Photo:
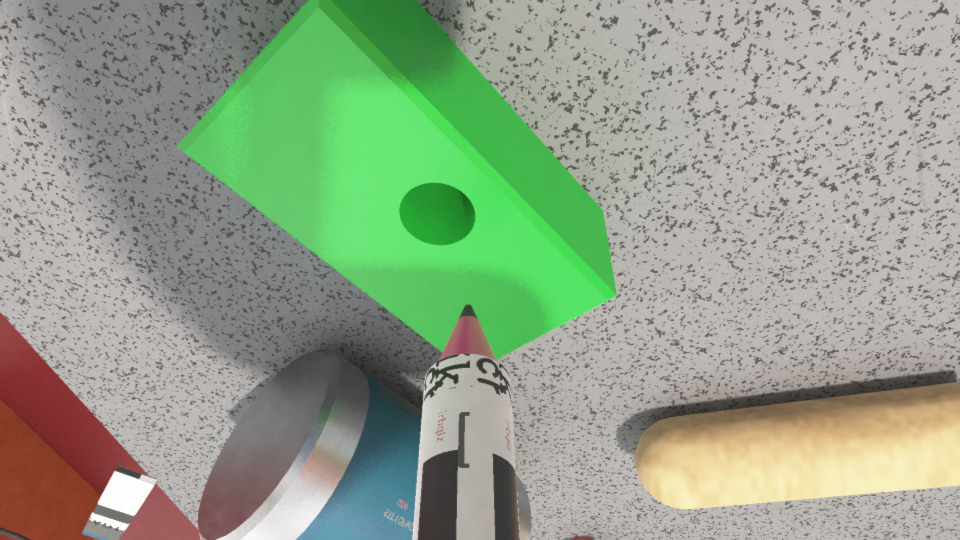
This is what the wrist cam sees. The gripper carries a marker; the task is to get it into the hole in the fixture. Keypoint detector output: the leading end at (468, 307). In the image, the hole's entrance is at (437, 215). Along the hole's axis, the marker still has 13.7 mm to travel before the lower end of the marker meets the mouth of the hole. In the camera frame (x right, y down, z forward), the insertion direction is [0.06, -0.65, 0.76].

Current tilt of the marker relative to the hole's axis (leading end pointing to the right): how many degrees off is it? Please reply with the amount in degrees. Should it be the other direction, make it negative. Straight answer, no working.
-4

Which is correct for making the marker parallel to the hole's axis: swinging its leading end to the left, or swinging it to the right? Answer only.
Right

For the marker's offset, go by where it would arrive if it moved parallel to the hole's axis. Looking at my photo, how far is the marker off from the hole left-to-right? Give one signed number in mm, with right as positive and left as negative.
+9 mm

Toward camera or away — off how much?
10 mm away from the camera.

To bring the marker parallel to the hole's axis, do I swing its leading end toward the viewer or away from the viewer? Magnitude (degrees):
1° toward

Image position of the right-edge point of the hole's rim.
(475, 221)

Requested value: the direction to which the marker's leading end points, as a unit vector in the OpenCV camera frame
[-0.01, -0.64, 0.77]

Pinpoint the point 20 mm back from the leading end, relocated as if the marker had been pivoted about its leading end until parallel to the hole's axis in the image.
(459, 391)

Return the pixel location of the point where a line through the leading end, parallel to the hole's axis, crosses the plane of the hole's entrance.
(473, 261)
